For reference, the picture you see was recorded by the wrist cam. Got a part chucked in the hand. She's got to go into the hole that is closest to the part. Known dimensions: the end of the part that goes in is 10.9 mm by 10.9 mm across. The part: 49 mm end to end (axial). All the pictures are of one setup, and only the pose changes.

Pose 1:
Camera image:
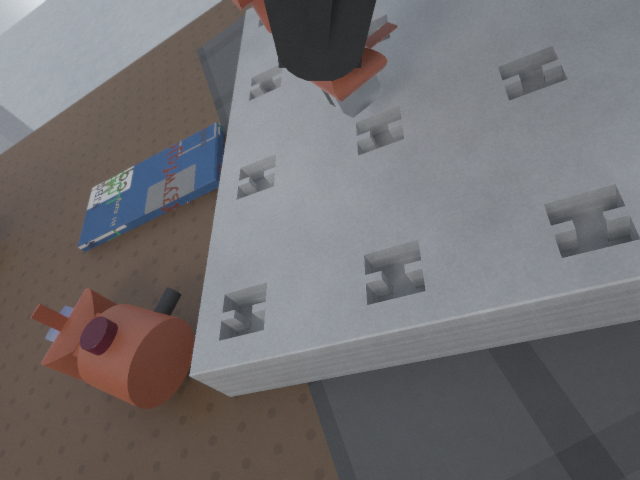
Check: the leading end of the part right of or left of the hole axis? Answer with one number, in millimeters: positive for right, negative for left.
-1
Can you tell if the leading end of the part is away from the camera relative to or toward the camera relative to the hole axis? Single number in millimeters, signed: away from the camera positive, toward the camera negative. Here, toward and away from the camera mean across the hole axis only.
1
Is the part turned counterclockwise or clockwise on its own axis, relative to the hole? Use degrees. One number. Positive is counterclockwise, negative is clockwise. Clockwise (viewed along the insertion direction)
31

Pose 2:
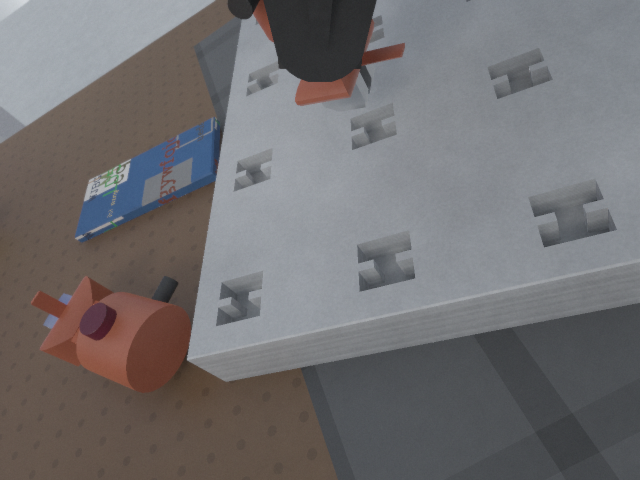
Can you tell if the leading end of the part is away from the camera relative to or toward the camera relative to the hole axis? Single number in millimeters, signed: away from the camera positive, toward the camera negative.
-2
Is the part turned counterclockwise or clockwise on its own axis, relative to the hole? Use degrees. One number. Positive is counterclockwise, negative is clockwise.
-17
